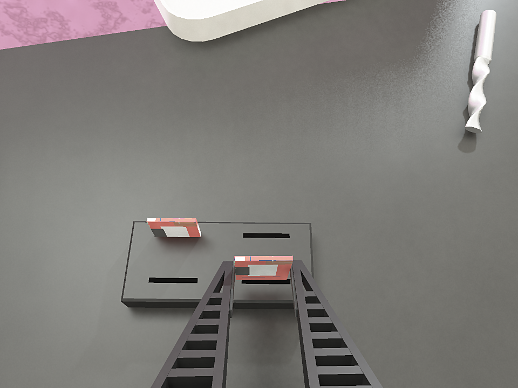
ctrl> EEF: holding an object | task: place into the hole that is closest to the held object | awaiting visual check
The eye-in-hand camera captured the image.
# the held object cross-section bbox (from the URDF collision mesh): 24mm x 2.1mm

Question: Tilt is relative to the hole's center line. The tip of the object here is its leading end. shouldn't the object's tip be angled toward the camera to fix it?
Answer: yes
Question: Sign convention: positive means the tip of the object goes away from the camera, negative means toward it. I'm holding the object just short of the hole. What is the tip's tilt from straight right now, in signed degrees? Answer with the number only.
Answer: 2
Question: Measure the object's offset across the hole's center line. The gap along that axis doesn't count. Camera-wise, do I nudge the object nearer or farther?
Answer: farther
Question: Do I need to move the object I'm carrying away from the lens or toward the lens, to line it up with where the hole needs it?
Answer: I need to move it away from the lens.
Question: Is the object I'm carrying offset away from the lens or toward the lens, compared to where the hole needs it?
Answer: It's offset toward the lens.
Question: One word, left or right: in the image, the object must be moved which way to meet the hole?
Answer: right
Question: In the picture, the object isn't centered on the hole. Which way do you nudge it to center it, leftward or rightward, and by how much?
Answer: Rightward, 2.3 mm
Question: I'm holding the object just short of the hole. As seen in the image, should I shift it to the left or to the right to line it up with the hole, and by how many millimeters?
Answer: To the right, 2.3 mm
